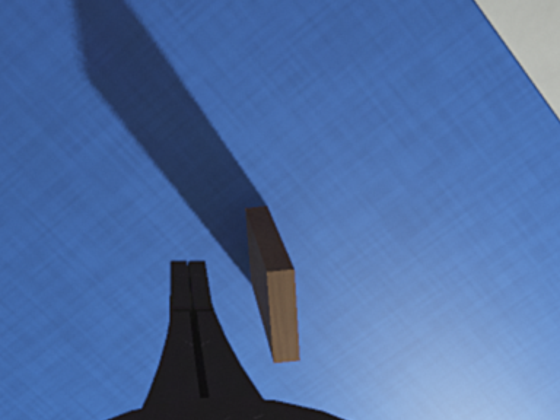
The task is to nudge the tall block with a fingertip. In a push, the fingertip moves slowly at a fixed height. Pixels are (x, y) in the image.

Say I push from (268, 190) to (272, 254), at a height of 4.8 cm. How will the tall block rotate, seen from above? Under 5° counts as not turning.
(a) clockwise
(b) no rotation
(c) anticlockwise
b
